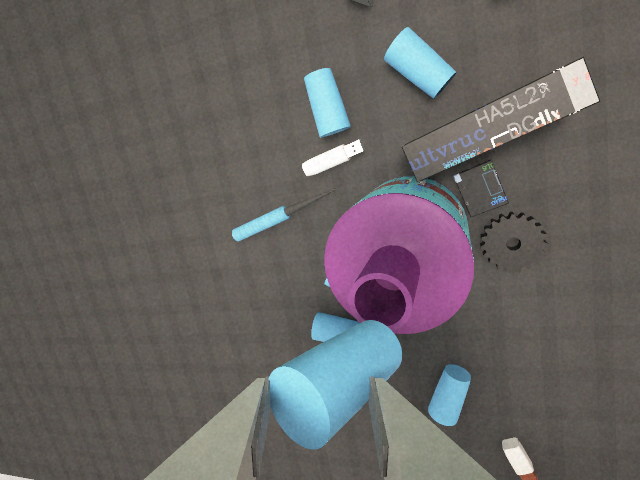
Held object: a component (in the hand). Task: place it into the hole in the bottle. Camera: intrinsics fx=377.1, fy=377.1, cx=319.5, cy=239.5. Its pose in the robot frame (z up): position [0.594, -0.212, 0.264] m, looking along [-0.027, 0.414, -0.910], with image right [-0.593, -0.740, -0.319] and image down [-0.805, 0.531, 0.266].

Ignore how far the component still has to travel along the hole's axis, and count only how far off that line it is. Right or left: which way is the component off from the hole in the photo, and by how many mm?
Right, 5 mm
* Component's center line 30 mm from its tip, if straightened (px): [355, 407]
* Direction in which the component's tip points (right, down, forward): [0.64, -0.19, 0.74]
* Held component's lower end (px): [376, 346]

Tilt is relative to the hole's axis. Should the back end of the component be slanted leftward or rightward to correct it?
It should be slanted rightward.
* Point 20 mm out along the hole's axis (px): [369, 326]
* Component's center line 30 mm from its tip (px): [318, 391]
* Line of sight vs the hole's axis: 27°

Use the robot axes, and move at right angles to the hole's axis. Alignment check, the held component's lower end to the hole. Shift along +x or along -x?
+x
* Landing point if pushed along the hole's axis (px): [390, 307]

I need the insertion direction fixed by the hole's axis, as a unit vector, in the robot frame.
[0.00, 0.00, -1.00]
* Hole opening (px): [379, 303]
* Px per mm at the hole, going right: 2.5

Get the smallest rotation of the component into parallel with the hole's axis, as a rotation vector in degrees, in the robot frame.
[16, -15, 0]
